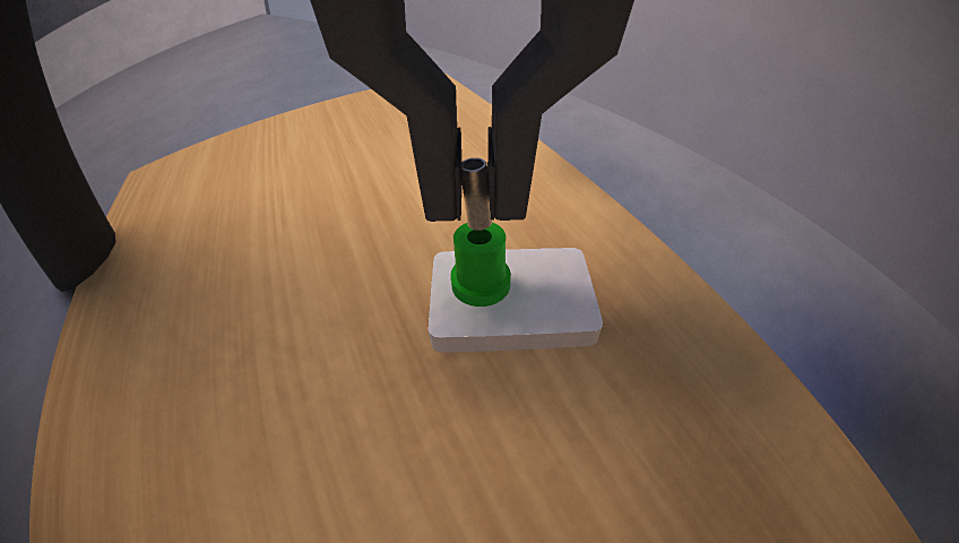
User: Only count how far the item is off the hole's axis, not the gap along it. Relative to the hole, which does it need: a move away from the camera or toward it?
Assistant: away
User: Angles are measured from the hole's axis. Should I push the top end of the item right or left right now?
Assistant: Right
